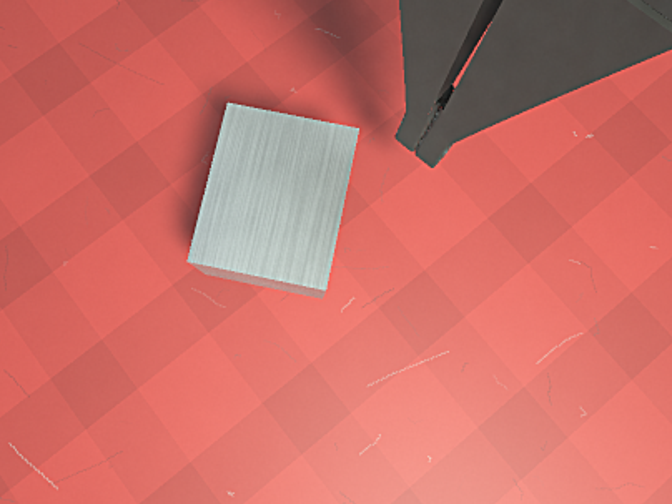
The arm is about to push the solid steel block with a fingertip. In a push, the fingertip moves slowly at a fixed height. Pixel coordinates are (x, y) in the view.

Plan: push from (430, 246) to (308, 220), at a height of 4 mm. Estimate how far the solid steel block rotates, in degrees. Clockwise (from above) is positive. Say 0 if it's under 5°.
0
